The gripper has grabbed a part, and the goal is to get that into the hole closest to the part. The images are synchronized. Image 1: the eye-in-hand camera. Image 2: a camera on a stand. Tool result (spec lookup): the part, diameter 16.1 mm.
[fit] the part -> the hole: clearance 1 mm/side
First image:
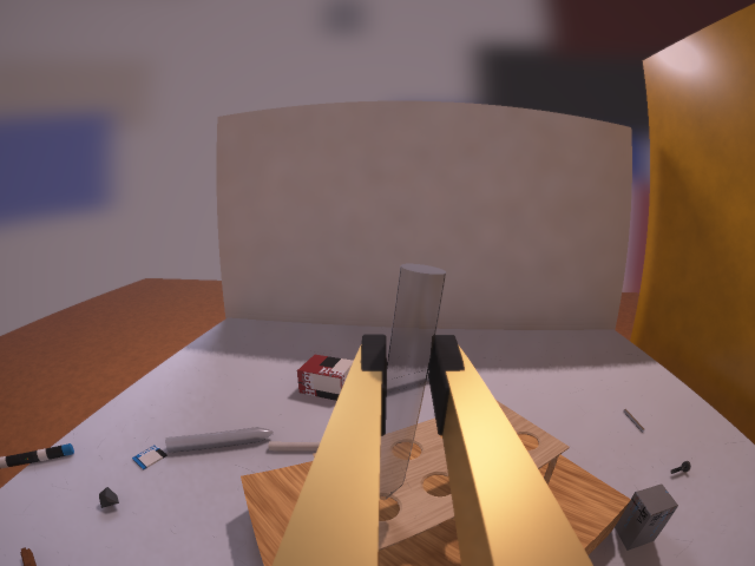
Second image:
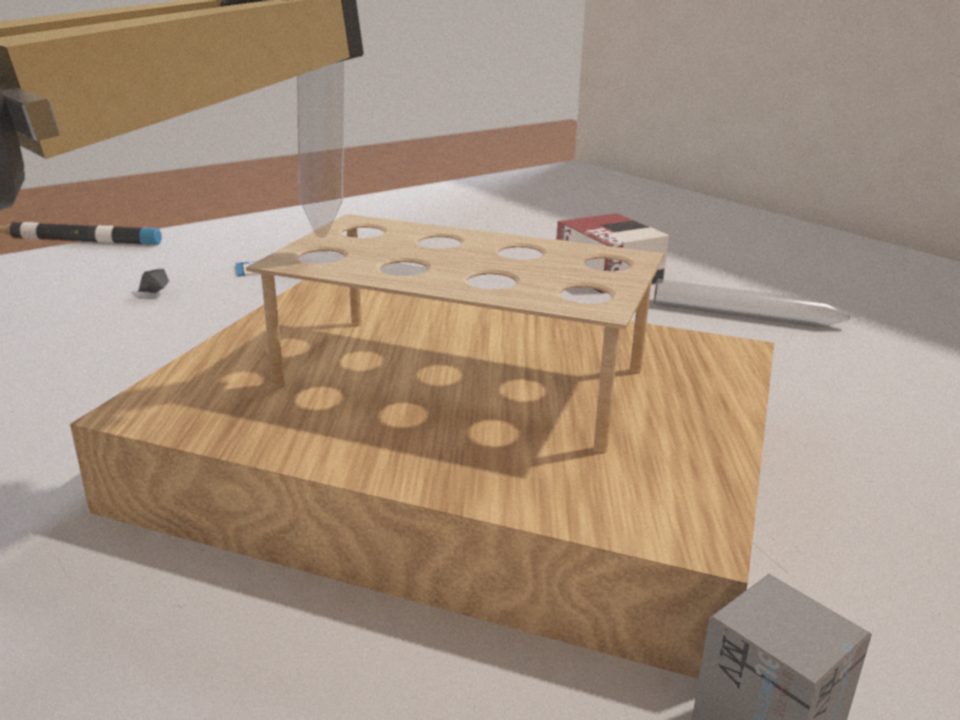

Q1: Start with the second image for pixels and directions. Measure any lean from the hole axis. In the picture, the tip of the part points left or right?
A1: left
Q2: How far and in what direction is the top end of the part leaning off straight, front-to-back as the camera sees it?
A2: 5° toward the camera
